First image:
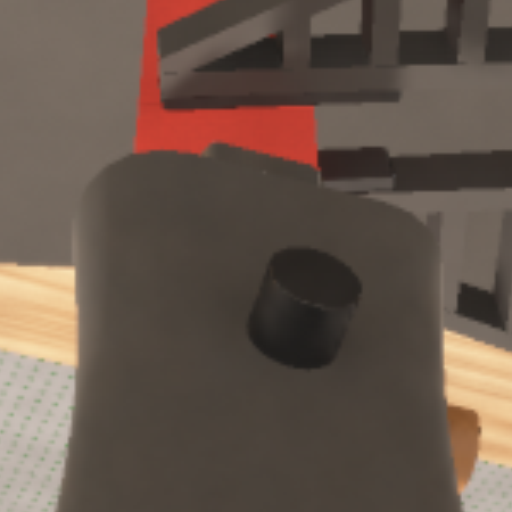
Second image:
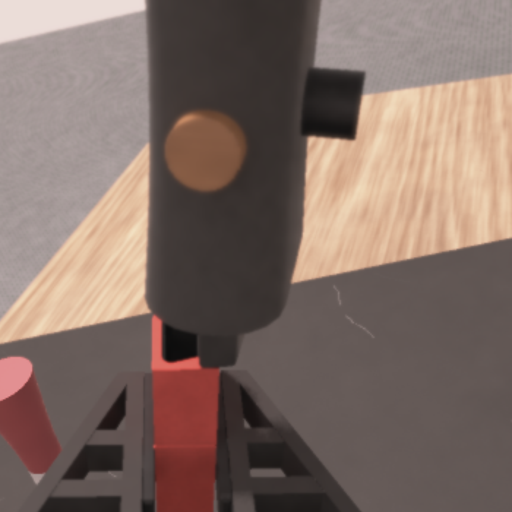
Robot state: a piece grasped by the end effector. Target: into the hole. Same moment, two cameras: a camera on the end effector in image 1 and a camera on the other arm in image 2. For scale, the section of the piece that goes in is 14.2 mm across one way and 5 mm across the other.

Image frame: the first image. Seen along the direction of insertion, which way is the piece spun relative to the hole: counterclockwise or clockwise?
It's spun clockwise.
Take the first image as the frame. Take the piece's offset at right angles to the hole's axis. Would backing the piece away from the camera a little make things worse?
No
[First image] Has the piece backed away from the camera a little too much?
No
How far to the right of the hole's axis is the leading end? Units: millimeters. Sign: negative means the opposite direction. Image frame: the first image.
3
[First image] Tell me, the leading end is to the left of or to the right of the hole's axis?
Right
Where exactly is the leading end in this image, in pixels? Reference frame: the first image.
[259, 173]
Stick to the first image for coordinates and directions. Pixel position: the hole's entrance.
[225, 223]
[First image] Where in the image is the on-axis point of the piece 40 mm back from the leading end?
[264, 448]
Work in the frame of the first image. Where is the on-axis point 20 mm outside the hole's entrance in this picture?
[225, 348]
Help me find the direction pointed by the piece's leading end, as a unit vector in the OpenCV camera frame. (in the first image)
[-0.03, -0.66, 0.75]
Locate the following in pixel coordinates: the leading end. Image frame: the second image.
[225, 340]
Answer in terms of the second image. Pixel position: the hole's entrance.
[184, 328]
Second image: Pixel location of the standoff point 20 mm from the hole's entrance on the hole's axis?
[184, 206]
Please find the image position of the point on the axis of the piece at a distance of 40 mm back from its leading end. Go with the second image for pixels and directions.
[238, 55]
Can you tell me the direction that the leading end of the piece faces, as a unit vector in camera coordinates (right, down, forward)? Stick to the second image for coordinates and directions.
[0.00, 0.82, 0.57]
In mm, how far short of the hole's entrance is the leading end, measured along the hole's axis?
0 mm
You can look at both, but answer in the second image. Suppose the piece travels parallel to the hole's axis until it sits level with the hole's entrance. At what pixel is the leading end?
[225, 341]
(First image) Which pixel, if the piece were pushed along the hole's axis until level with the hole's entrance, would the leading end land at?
[258, 173]
